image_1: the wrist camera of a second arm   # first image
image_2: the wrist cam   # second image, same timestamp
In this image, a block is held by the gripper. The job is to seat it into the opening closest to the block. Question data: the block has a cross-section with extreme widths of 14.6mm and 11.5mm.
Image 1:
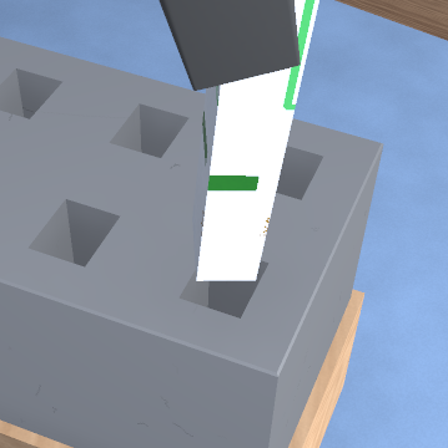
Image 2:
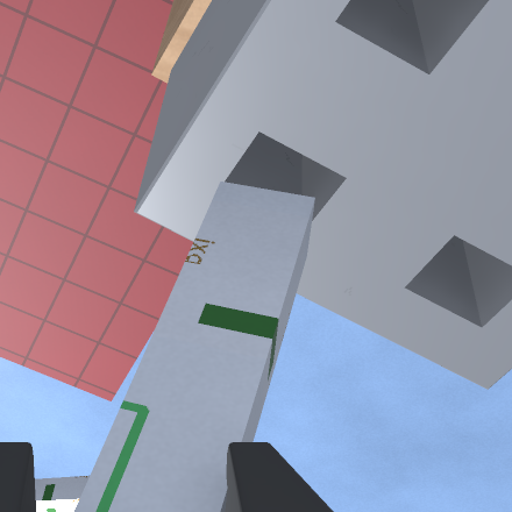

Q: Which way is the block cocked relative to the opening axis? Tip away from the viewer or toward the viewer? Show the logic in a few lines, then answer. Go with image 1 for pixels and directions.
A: Tip at (223, 250)
30 mm back along its center line: (239, 149)
If it were straight, that would be at (229, 128)
The difference has a component of 18.2 px toward the viewer
At about 3.78 px/mm, that's 18.2 / 3.78 = 4.8 mm
Its rear end leans asin(4.8 / 30) = 9° that way, so its tip points away from the viewer
So: away
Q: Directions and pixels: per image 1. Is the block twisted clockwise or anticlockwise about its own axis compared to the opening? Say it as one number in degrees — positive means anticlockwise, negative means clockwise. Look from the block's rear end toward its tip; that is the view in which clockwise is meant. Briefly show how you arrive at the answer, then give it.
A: Across its tip, its midline runs from (194, 250) to (252, 250)
Matched to the opening, that would run from (196, 239) to (250, 260)
So it's rolled about 27° anticlockwise
So: 27
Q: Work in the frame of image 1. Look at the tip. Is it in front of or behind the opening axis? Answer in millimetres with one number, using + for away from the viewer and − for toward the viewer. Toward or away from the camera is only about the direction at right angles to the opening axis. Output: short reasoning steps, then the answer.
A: Image 1: tip at (223, 250), opening at (224, 280)
Image 2: tip at (264, 217), opening at (281, 184)
Let g be the gap along the axis, d the offset away from image 1's camera, and s the offset to the right in image 1
s ≈ -0.6 mm
In image 1 it looks 5.8 mm out along the axis: 0.67 g + 0.74 d = 5.8
In image 2 it looks -2.3 mm across the axis (right is positive): 0.98 d - 0.18 s = -2.3
Solving: g = 11.4 mm, d = -2.5 mm
So: -2.5
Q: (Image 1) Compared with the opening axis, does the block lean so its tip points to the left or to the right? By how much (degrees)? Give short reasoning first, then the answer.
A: Tip at (223, 250)
30 mm back along its center line: (239, 149)
If it were straight, that would be at (229, 128)
The difference has a component of 11.2 px to the right
At about 5.91 px/mm, that's 11.2 / 5.91 = 1.9 mm
Its rear end leans asin(1.9 / 30) = 4° that way, so its tip points to the left
So: 4° left
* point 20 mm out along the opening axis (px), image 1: (228, 210)
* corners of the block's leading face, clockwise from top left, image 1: (192, 220), (249, 219), (255, 281), (196, 282)
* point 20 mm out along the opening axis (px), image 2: (277, 256)
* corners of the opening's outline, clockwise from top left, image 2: (259, 131), (346, 178), (301, 234), (217, 191)
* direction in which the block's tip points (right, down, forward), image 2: [0.32, -0.62, 0.72]
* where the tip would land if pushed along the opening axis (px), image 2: (267, 179)
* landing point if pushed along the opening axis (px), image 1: (221, 288)
